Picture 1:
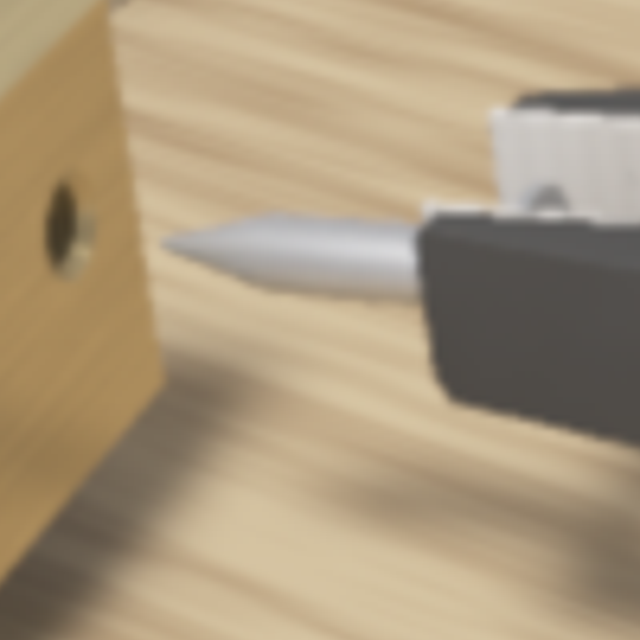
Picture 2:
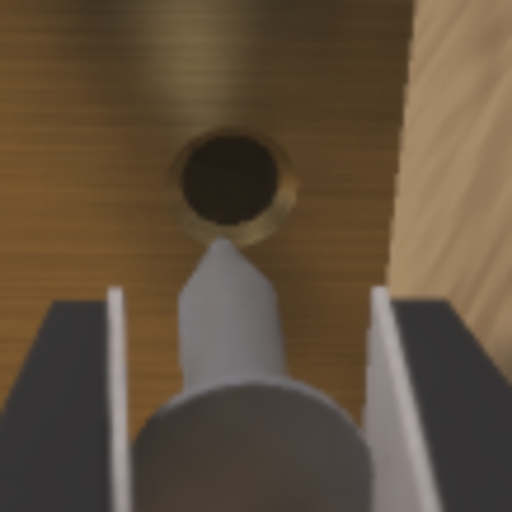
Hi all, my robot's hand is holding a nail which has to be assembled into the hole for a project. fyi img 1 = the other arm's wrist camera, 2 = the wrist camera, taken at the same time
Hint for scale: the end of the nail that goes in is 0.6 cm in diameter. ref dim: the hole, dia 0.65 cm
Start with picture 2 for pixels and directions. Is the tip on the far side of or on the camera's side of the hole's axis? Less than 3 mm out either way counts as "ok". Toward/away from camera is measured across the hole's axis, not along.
ok
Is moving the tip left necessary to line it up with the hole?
No
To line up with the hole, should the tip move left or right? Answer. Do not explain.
Right
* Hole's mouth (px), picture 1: [71, 225]
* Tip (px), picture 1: [162, 243]
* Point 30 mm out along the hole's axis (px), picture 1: [443, 257]
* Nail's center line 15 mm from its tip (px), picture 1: [349, 259]
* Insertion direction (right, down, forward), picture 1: [-0.91, -0.04, 0.41]
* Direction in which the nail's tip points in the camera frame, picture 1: [-0.91, -0.04, 0.41]
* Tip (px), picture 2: [220, 244]
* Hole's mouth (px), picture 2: [231, 187]
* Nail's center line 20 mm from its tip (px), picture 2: [238, 399]
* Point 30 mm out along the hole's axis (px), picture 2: [260, 413]
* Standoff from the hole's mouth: 8.1 mm
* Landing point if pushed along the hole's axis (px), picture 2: [214, 190]
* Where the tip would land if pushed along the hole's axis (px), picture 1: [65, 235]
